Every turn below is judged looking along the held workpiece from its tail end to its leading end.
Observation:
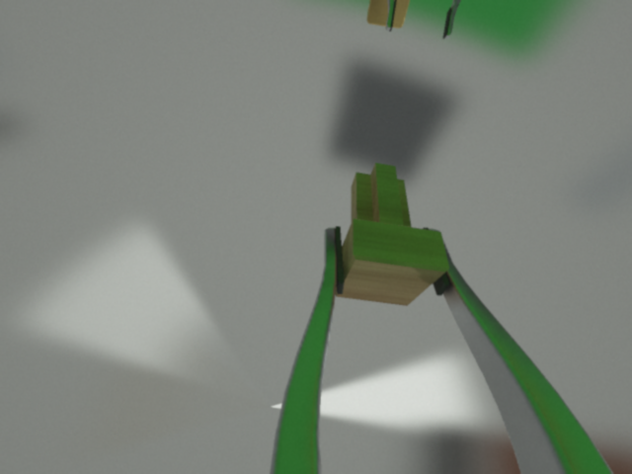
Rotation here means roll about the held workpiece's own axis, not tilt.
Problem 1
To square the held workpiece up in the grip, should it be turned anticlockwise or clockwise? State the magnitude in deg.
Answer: 8° anticlockwise
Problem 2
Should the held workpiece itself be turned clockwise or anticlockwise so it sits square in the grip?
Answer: Anticlockwise
